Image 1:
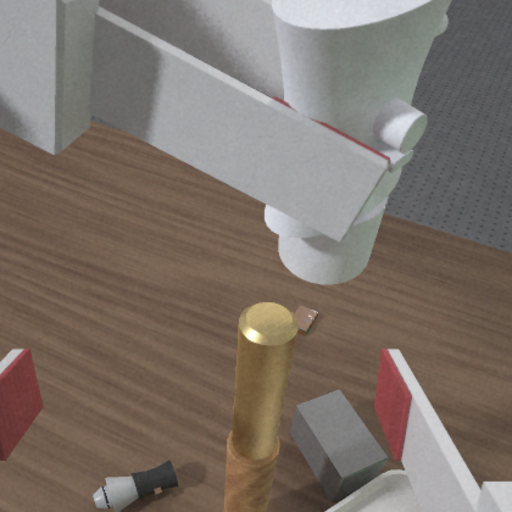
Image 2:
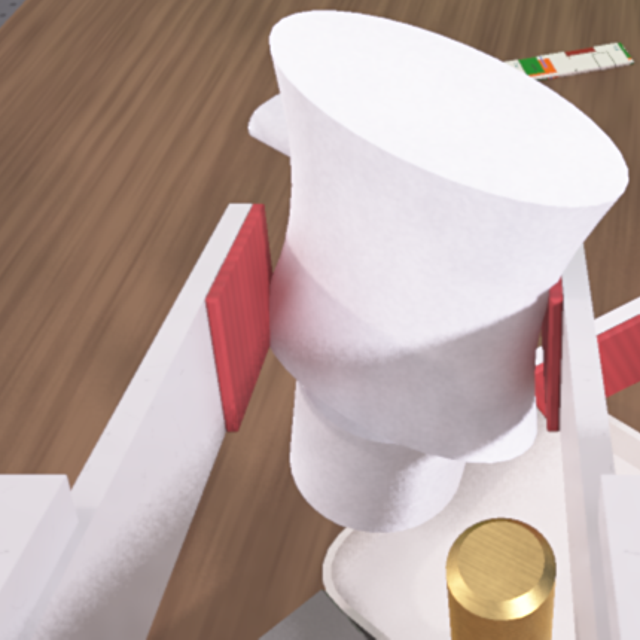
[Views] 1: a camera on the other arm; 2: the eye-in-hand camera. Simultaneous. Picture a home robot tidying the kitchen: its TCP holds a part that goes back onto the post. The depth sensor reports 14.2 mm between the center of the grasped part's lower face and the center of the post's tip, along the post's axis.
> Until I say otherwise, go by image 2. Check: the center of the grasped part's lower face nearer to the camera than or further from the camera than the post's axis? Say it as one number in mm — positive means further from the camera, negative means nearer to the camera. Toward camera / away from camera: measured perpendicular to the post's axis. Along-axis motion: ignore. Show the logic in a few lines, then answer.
Image 2: lower end at (377, 456), post at (501, 560)
Image 1: lower end at (323, 249), post at (269, 318)
Let g be the gap along the axis, d the offset away from image 2's camera, and s the offset to the right in image 2
s ≈ -17.8 mm
In image 2 it looks 15.4 mm out along the axis: 0.49 g + 0.87 d + 0.1 s = 15.4
In image 1 it looks 21.9 mm out along the axis: 0.71 g - 0.06 d - 0.7 s = 21.9
Solving: g = 14.3 mm, d = 11.7 mm
=> 11.7
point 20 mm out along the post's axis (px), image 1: (276, 264)
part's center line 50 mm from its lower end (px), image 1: (356, 79)
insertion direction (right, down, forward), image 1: [-0.07, 0.63, 0.77]
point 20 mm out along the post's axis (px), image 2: (500, 489)
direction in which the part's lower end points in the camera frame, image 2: [-0.19, 0.71, 0.67]
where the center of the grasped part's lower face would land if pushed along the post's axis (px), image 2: (385, 506)
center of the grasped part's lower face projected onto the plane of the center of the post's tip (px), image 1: (315, 286)
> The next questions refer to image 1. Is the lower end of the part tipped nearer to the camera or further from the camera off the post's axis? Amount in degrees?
further, 11°
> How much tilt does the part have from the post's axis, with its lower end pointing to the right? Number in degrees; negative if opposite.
1
